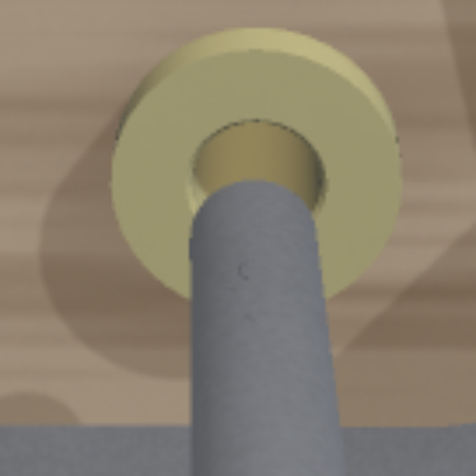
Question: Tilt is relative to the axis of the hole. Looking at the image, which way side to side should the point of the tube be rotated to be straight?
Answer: Right
